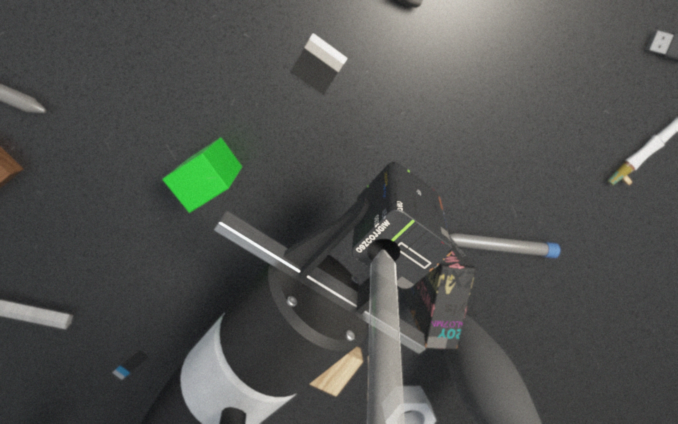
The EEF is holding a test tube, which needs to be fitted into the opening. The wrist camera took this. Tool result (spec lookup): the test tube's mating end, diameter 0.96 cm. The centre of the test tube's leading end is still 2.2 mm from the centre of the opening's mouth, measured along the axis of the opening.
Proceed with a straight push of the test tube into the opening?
Not yet. Shift the test tube 1.5 mm away from the viewer. Then slide it straight in.
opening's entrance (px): (383, 251)
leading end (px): (382, 252)
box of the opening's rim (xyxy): [367, 238, 400, 264]
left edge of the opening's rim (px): (367, 251)
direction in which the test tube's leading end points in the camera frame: [0.07, -0.55, 0.83]
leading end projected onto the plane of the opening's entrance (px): (382, 248)
